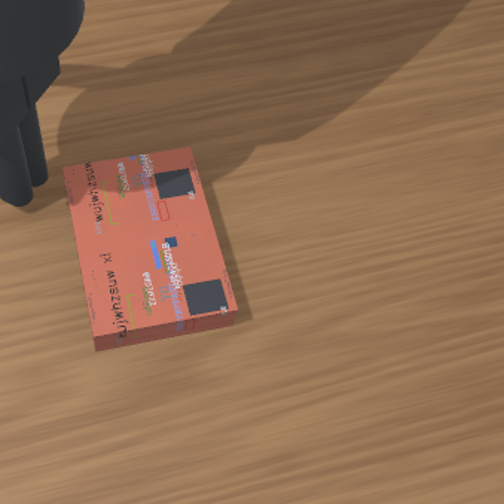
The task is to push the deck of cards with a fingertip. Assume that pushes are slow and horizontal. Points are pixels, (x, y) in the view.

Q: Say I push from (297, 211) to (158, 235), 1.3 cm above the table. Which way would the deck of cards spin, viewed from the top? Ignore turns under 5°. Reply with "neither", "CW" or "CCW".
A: neither
